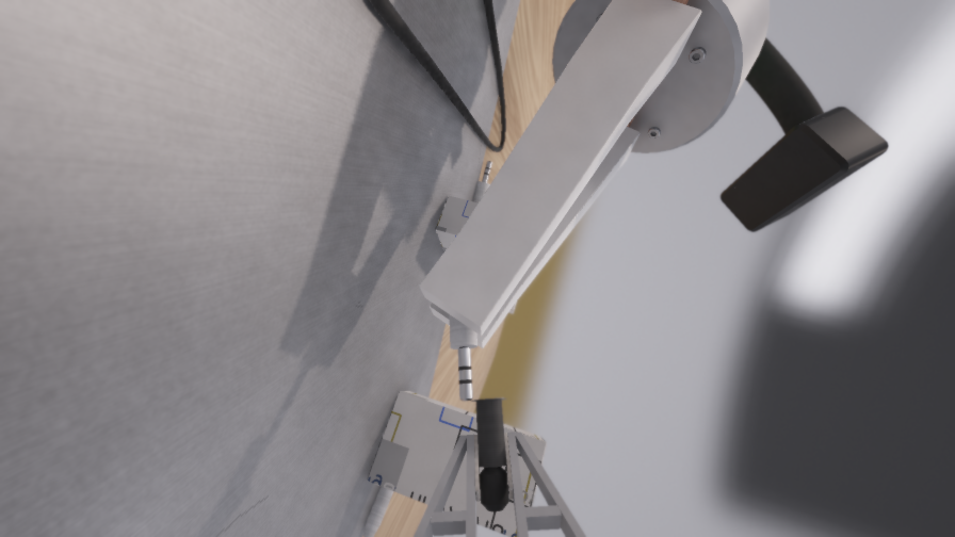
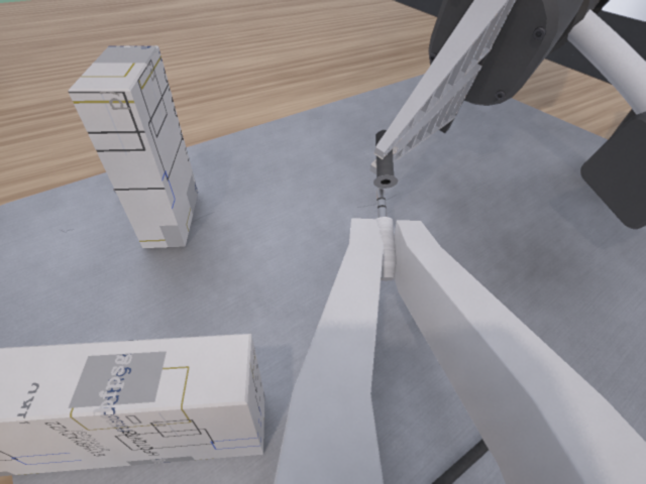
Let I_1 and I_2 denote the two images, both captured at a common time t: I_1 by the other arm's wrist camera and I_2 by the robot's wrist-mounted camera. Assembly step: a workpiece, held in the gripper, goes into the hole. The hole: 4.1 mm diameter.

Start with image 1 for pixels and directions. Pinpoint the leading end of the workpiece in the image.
(466, 400)
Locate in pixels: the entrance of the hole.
(488, 400)
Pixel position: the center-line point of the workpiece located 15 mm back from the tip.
(463, 343)
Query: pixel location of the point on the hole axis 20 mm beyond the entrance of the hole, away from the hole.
(484, 325)
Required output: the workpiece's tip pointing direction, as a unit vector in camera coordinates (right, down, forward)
[0.06, 0.92, -0.38]
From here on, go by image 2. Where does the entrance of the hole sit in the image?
(385, 181)
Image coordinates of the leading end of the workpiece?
(380, 190)
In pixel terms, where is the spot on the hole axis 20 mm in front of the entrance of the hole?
(387, 228)
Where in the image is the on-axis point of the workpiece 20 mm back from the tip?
(383, 235)
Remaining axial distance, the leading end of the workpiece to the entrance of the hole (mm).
0.2 mm
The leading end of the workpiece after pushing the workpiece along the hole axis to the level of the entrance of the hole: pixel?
(380, 189)
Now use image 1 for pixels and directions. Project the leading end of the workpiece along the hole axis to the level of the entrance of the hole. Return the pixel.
(466, 401)
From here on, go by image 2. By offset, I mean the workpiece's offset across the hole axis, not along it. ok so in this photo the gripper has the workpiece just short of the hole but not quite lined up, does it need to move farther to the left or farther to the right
farther to the right
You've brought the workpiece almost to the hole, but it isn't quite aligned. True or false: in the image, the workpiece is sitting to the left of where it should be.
True
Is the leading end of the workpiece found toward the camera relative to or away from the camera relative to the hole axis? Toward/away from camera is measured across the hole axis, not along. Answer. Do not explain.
away
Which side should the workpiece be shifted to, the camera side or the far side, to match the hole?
The camera side, 5.5 mm.
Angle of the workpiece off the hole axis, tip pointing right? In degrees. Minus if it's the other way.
-2
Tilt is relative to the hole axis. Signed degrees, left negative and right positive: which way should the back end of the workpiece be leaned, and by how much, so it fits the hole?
-2°
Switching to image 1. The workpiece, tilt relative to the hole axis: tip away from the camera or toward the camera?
away
